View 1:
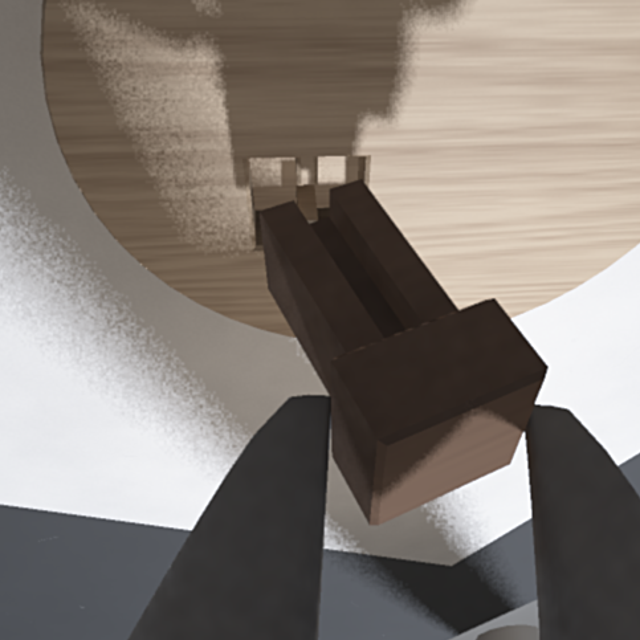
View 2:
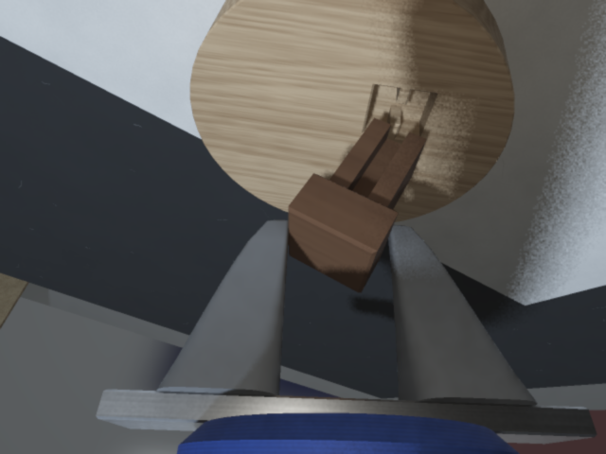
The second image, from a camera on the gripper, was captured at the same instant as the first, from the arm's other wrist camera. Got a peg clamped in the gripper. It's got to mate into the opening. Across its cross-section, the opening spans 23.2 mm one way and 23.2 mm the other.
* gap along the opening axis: 13 mm
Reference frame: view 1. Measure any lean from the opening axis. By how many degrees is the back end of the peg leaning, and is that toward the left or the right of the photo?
21°, toward the right.
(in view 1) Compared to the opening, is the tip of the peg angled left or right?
Left.
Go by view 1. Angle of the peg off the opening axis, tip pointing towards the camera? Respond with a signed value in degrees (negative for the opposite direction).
1
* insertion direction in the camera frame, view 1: [-0.10, -0.83, 0.55]
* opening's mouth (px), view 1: (308, 205)
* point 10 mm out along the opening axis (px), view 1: (311, 240)
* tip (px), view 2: (393, 148)
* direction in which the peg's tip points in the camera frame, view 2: [0.51, -0.71, 0.49]
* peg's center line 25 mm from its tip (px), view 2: (365, 192)
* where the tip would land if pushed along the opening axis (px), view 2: (394, 124)
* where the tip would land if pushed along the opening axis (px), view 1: (308, 188)
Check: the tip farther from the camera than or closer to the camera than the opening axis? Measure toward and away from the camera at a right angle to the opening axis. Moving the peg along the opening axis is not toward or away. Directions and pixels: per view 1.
closer
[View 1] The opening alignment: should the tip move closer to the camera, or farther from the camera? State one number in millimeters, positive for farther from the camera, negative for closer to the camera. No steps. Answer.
5
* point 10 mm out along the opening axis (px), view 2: (397, 133)
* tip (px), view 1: (313, 235)
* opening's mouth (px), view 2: (398, 115)
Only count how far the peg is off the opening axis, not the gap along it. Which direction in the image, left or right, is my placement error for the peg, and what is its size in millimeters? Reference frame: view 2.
Left, 1 mm
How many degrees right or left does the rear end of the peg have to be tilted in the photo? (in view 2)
21° right.
